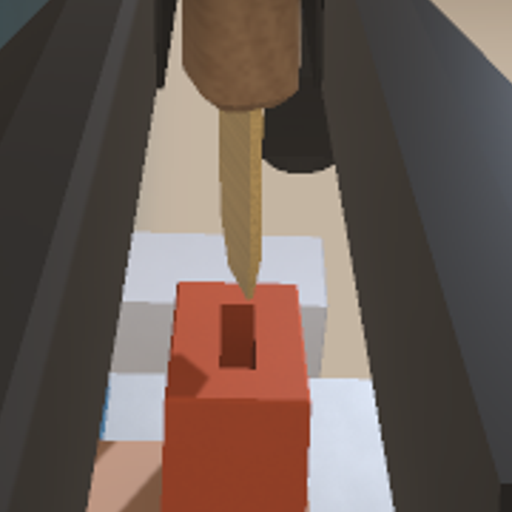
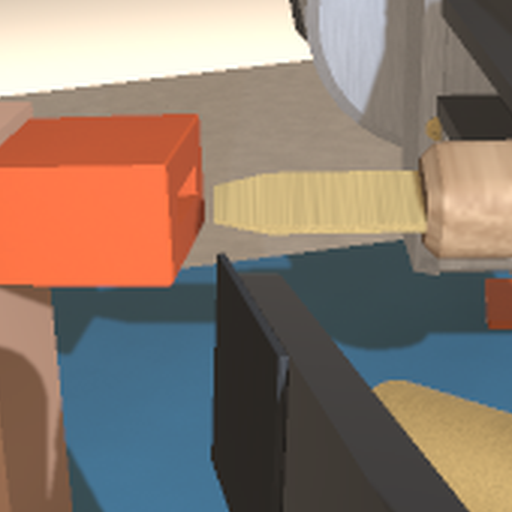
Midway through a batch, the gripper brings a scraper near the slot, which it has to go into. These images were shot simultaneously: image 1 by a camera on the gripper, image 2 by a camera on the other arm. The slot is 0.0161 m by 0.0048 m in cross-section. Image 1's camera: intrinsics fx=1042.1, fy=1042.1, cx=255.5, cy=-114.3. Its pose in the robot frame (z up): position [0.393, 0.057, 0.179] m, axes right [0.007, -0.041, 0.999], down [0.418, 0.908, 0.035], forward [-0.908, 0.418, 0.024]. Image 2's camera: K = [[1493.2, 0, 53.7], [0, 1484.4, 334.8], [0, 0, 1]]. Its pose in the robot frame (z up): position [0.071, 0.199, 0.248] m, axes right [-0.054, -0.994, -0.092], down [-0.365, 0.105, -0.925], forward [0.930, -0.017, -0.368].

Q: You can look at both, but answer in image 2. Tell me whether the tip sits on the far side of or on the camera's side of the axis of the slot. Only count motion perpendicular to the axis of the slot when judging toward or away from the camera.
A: Camera's side

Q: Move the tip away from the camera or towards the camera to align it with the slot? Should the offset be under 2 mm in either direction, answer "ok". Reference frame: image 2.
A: Away

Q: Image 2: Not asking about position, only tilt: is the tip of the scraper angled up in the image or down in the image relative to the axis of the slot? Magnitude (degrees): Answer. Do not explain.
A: 0°

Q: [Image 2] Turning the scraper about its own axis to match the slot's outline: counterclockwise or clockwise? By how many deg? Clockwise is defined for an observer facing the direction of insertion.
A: 19° clockwise

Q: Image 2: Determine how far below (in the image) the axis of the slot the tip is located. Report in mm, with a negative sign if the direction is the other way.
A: 1

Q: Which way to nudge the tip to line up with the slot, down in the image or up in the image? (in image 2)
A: Up

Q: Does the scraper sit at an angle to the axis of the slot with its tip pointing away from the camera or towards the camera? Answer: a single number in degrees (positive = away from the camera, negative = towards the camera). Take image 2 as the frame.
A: -8

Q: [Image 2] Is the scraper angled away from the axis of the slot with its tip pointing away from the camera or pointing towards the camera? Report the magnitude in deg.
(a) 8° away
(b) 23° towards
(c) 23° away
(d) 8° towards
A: d
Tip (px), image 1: (240, 282)
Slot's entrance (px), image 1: (237, 334)
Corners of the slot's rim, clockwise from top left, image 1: (221, 303), (254, 304), (256, 369), (219, 368)
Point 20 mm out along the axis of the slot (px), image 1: (242, 196)
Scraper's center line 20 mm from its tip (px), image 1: (239, 155)
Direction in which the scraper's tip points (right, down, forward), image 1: [0.00, 0.97, 0.26]
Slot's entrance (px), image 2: (187, 195)
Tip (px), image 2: (213, 204)
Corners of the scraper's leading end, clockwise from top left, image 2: (214, 185), (214, 190), (213, 223), (213, 218)
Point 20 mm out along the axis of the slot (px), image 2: (320, 193)
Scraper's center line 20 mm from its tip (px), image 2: (351, 201)
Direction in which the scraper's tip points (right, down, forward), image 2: [-0.99, 0.01, 0.12]
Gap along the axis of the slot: 5 mm
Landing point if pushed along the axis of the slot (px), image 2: (181, 204)
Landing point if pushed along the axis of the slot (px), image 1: (239, 314)
